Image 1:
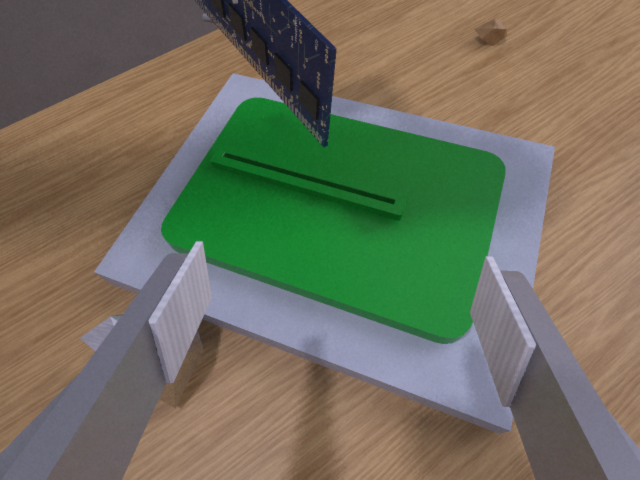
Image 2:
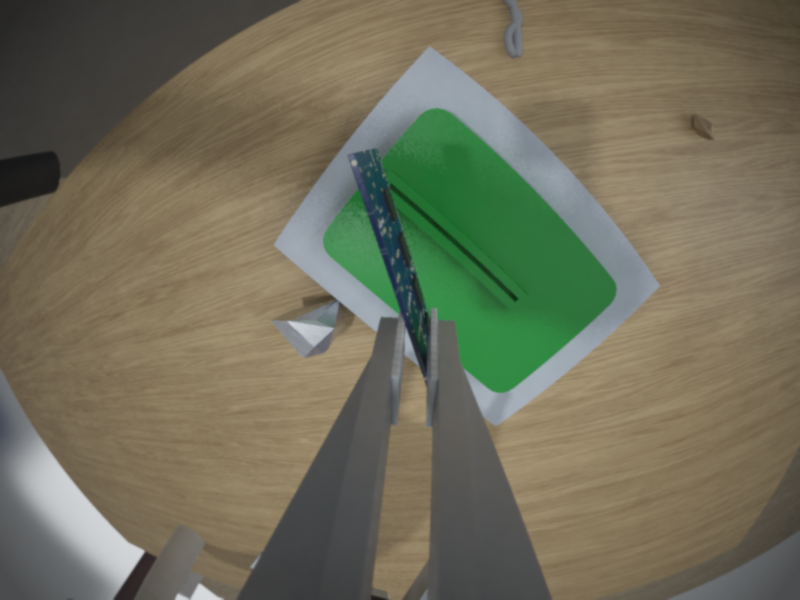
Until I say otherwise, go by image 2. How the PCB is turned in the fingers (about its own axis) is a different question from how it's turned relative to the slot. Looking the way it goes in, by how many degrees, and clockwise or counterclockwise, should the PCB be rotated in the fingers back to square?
It should be rotated 18° clockwise back to square.

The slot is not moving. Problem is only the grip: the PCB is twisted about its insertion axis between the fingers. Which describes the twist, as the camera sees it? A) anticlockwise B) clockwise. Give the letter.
A

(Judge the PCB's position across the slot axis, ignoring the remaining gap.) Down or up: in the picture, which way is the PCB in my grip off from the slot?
up

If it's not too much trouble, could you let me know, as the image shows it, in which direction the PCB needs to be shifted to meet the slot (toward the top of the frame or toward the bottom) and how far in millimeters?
Toward the bottom of the frame, 2.3 mm

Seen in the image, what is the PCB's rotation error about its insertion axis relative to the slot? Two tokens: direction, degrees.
clockwise 33

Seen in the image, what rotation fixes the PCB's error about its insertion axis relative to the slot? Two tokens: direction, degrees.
anticlockwise 33

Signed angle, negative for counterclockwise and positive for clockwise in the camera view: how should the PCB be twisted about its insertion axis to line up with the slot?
-33°

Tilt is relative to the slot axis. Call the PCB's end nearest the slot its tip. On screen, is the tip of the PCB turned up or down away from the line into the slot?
up

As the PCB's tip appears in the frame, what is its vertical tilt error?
Tip tilted up

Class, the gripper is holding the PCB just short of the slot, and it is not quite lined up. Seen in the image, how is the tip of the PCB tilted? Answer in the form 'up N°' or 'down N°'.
up 4°

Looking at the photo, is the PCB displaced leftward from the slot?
Yes

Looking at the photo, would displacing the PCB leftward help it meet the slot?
No

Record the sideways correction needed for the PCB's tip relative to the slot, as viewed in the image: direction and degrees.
Right, 5°

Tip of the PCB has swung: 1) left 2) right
1

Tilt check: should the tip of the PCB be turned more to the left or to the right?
right
